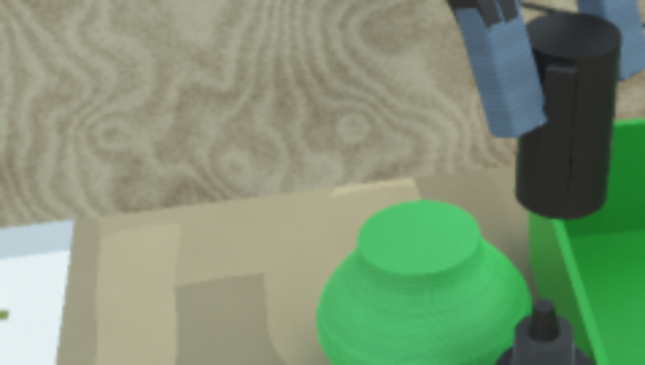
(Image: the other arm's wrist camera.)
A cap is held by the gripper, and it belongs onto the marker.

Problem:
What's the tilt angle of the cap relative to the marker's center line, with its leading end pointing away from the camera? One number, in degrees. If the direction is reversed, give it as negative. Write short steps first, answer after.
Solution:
Leading end at [560, 194]
30 mm back along its center line: [570, 52]
If it were straight, that would be at [563, 53]
The difference has a component of 1.9 px away from the camera
At about 2.75 px/mm, that's 1.9 / 2.75 = 0.7 mm
Its back end leans asin(0.7 / 30) = 1° that way, so its leading end points towards the camera
So: -1
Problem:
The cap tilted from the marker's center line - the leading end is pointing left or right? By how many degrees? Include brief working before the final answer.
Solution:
Leading end at [560, 194]
30 mm back along its center line: [570, 52]
If it were straight, that would be at [563, 53]
The difference has a component of 7.1 px right
At about 5.7 px/mm, that's 7.1 / 5.7 = 1.2 mm
Its back end leans asin(1.2 / 30) = 2° that way, so its leading end points left
So: 2° left
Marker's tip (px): [543, 305]
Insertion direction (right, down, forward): [0.03, 0.78, 0.62]
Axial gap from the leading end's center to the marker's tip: 30.0 mm
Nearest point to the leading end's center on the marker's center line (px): [544, 185]
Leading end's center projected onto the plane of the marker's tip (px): [558, 314]
